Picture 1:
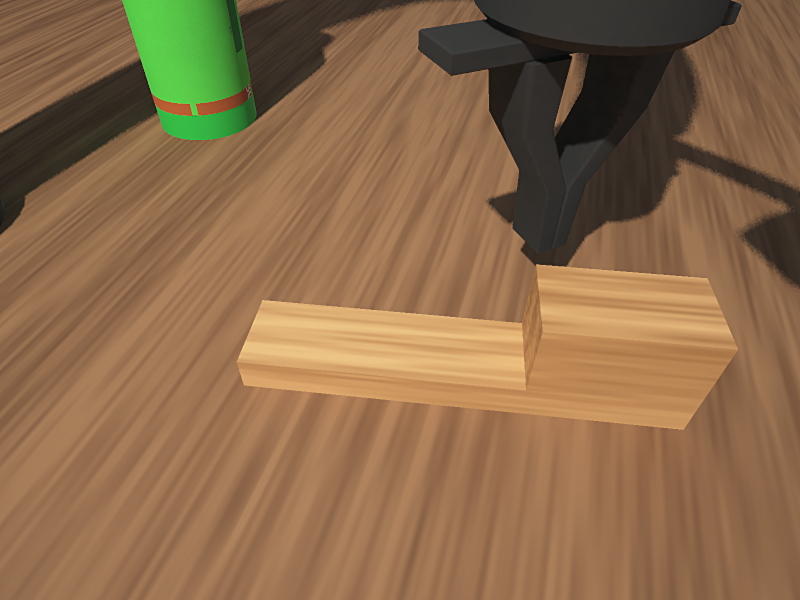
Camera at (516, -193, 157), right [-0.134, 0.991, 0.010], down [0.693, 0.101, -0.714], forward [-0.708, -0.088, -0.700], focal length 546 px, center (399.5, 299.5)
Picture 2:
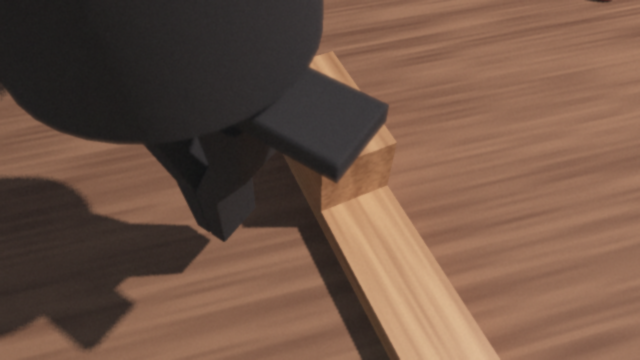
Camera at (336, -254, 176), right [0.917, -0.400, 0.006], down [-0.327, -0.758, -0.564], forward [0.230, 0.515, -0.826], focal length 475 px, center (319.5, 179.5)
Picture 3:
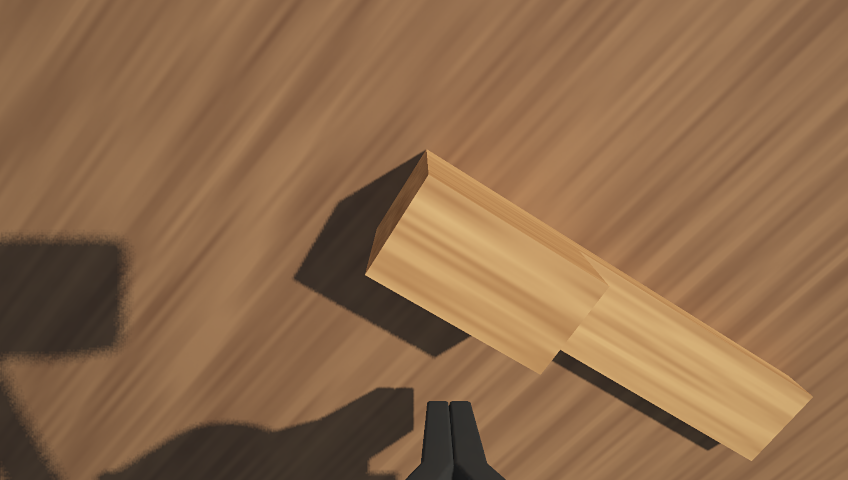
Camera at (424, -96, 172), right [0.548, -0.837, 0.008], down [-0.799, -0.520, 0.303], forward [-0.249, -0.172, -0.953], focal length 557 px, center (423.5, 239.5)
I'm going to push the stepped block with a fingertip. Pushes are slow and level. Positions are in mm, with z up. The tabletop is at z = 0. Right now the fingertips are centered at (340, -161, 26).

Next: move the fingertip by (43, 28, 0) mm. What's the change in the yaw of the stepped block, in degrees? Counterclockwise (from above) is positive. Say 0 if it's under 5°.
-13
